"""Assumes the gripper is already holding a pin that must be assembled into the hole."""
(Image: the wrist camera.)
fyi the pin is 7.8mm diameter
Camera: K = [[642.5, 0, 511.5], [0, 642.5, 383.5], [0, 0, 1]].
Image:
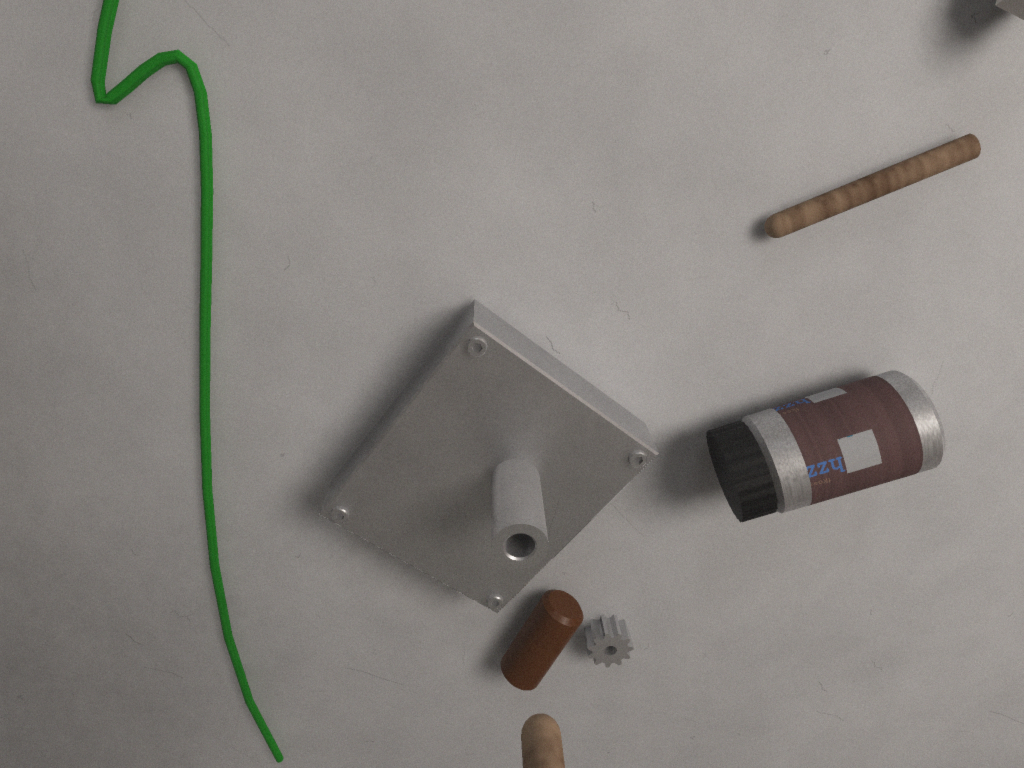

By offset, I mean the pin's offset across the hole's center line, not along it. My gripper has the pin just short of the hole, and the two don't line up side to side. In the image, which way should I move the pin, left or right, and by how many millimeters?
Left, 1.5 mm

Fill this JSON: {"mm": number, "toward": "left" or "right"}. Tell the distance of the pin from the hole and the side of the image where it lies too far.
{"mm": 1.5, "toward": "right"}

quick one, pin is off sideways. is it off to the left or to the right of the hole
to the right

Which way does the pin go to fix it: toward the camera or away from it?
Away from the camera, 10.0 mm.
